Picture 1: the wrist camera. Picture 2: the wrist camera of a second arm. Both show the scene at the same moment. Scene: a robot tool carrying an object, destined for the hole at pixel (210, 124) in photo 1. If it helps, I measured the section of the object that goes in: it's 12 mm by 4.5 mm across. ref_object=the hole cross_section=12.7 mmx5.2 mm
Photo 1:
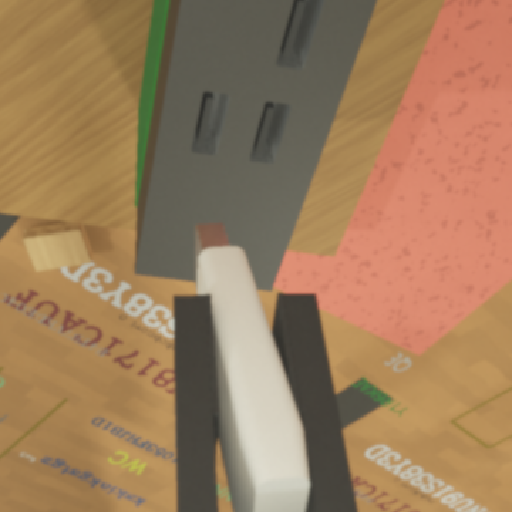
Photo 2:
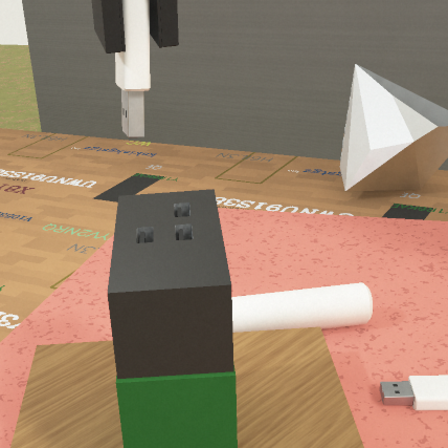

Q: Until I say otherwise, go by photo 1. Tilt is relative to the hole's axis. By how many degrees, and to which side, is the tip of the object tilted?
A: 5.6° to the left
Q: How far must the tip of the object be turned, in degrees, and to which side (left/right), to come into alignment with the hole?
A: 5.6 degrees, right
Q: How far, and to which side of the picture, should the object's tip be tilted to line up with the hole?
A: 5.6° to the right
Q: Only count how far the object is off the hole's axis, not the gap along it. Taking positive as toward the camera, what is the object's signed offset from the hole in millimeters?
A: -6.1 mm
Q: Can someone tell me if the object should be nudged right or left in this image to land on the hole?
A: It should be nudged right.
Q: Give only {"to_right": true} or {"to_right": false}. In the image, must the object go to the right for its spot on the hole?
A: {"to_right": true}
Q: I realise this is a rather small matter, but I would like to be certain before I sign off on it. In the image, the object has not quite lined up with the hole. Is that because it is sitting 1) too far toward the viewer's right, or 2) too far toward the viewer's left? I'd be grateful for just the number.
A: 2
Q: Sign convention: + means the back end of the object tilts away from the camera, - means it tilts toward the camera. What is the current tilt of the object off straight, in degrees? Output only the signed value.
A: -4.7
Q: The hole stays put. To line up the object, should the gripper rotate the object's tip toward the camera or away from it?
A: Rotate the tip 4.7° toward the camera.
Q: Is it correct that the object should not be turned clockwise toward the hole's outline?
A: No
